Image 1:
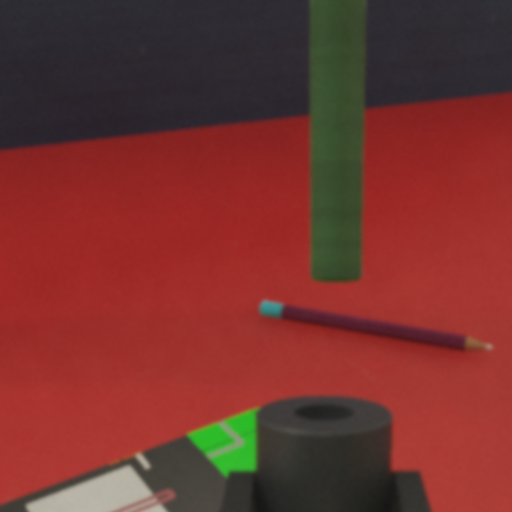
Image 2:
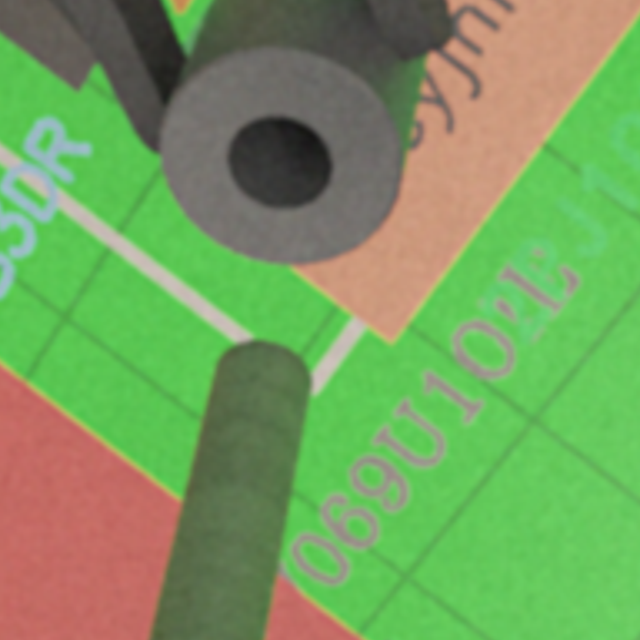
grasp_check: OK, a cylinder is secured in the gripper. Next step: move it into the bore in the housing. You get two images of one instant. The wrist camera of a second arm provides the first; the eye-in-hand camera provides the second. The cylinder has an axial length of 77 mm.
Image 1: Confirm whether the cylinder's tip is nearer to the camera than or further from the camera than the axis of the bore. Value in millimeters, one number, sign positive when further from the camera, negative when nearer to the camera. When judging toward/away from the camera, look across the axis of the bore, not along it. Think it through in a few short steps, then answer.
Image 1: tip at (336, 281), bore at (323, 412)
Image 2: tip at (264, 373), bore at (279, 163)
Let g be the gap along the axis, d the offset away from image 1's camera, and s the offset to the right in image 1
s ≈ 1.9 mm
In image 1 it looks 22.0 mm out along the axis: 0.96 g + 0.27 d = 22.0
In image 2 it looks 4.0 mm across the axis (right is positive): 0.64 d - 0.77 s = 4.0
Solving: g = 20.5 mm, d = 8.5 mm
Final answer: 8.5

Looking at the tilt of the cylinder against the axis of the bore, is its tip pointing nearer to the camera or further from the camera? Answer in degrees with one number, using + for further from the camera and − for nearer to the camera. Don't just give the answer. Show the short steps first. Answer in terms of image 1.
If it were straight, the cylinder would be seen about 83° from end-on
It's seen about 86° from end-on
Its back end leans 86 - 83 = 3° further from the camera, so its tip points nearer to the camera
Final answer: -3
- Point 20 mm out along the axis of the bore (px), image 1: (324, 290)
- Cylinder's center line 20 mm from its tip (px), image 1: (337, 157)
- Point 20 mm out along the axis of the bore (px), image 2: (242, 285)
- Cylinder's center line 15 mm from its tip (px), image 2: (239, 490)
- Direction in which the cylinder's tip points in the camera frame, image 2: [0.14, -0.69, 0.71]
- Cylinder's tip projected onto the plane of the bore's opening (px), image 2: (299, 244)
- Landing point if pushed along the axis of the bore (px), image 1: (334, 398)

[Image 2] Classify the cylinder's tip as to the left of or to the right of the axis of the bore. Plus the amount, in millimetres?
Right, 3.9 mm

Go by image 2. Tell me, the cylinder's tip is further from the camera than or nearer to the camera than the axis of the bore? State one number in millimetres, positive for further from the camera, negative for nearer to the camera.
7.9
